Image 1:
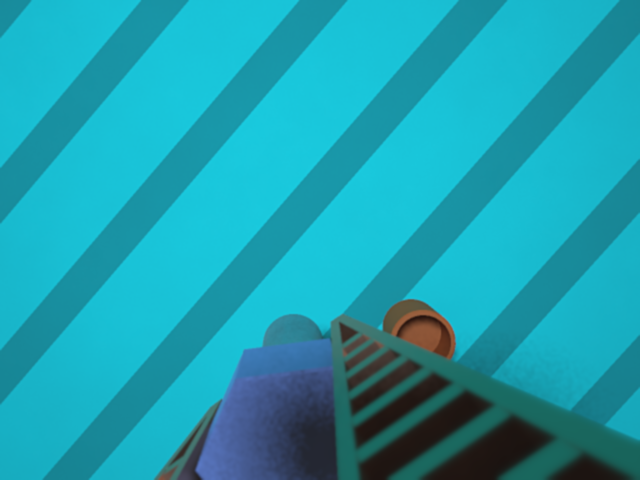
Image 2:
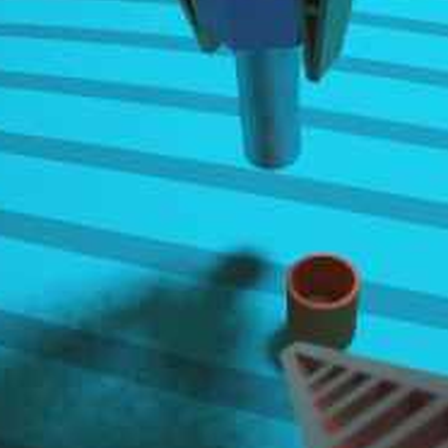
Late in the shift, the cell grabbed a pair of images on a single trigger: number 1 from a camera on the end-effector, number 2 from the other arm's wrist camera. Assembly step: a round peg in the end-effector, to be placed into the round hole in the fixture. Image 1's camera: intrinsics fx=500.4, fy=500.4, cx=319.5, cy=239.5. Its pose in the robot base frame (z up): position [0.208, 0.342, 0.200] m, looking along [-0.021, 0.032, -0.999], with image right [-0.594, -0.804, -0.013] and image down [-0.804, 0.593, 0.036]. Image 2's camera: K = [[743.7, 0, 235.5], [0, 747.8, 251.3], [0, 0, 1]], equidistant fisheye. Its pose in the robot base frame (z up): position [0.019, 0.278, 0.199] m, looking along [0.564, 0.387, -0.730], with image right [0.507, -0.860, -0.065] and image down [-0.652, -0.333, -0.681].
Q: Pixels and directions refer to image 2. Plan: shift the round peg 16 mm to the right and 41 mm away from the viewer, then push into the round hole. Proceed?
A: Not yet. That move goes the wrong way. Tilt the round peg's tail end 5° away from the viewer, pivoting on its leading end. Move the round peg 16 mm to the right and 41 mm toward the viewer. Then slide it straight in.
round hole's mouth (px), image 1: (423, 342)
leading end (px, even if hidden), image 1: (293, 341)
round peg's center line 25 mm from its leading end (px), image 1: (294, 368)
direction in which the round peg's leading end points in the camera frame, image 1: [-0.06, -0.08, 0.99]
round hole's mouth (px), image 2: (323, 279)
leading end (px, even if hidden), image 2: (272, 154)
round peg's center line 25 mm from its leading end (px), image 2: (269, 96)
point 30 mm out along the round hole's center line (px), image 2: (325, 208)
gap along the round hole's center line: 15 mm
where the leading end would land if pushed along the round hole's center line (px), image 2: (273, 188)
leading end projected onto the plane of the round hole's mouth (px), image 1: (296, 331)

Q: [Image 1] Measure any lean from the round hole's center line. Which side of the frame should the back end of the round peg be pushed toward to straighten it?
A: Left

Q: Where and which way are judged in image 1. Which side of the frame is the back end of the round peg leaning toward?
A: Right
